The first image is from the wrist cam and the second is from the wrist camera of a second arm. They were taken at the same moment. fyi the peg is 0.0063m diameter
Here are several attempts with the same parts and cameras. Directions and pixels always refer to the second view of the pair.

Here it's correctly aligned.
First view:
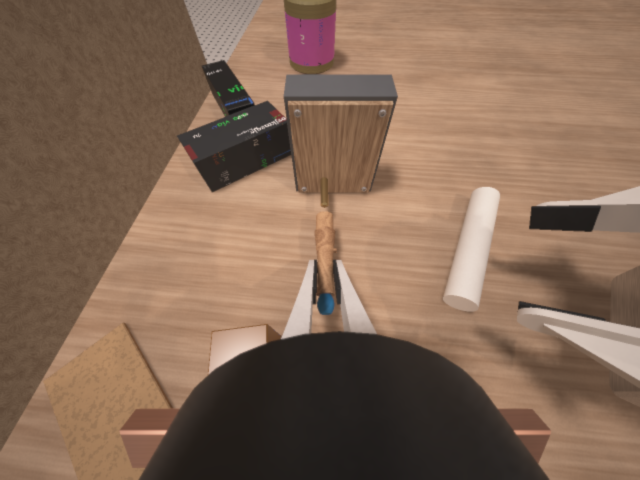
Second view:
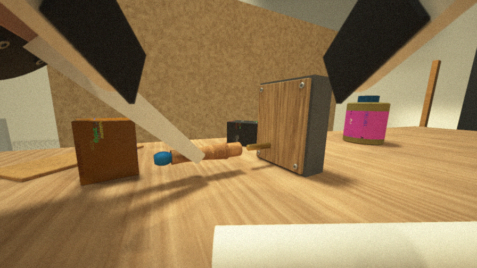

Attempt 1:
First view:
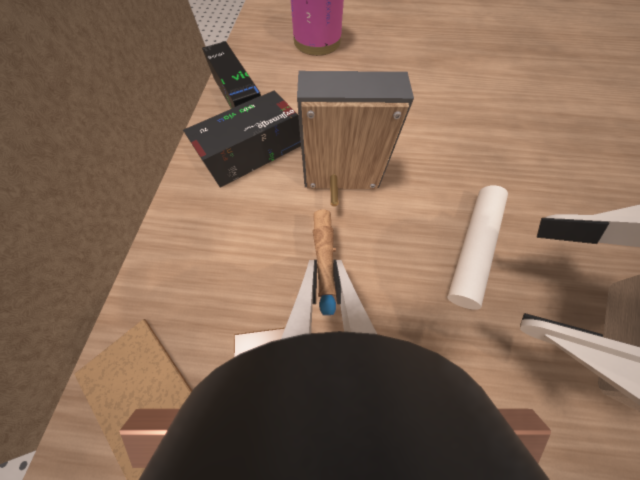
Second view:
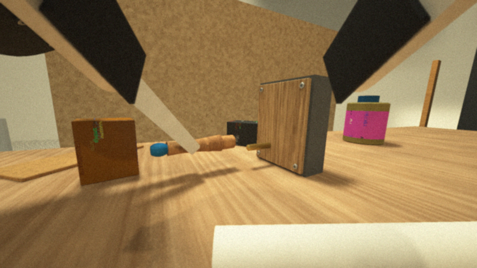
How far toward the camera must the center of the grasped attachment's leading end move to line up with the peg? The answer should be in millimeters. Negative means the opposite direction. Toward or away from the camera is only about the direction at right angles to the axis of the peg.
8.2
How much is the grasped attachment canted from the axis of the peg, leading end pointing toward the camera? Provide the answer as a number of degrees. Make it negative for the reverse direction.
-3
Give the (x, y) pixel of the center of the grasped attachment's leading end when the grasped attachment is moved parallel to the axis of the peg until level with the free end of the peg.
(241, 140)

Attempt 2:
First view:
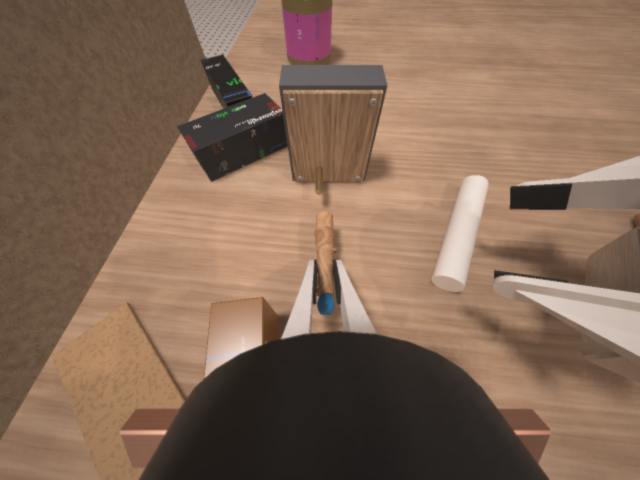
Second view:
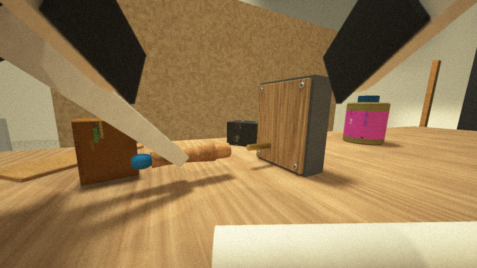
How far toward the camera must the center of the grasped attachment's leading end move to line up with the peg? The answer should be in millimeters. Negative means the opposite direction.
-4.3
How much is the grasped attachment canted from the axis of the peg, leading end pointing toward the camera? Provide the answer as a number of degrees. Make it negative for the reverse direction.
0
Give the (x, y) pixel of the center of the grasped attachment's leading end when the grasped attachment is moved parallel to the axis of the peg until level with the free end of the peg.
(249, 147)
